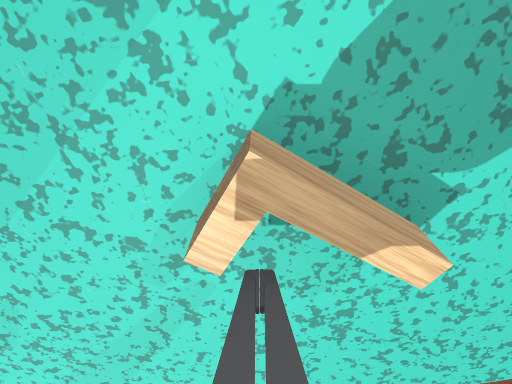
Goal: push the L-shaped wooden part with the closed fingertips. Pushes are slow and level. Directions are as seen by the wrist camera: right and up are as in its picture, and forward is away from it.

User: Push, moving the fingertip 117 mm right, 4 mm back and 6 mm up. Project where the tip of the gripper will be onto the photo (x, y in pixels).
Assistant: (480, 264)

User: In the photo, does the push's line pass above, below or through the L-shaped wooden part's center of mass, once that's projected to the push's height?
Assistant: Below it

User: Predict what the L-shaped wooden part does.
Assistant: It slides, and turns counterclockwise by about 10° (seen from above).

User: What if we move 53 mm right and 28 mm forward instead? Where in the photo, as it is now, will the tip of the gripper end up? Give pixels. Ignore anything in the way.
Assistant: (340, 259)

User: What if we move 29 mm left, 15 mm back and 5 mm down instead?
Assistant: (199, 292)

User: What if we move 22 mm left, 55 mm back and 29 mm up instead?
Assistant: (194, 237)

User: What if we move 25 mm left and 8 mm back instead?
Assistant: (210, 277)
